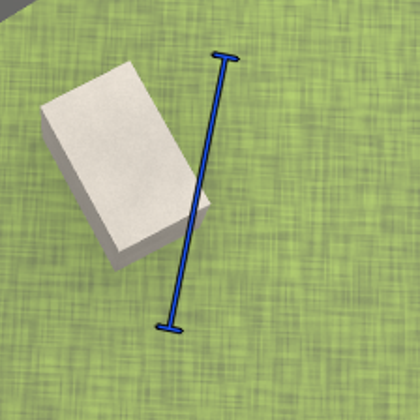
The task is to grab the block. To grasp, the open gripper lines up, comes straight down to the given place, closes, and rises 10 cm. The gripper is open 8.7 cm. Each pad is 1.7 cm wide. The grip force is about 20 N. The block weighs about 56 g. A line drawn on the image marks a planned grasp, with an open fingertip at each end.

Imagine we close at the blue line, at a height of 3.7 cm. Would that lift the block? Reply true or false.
false
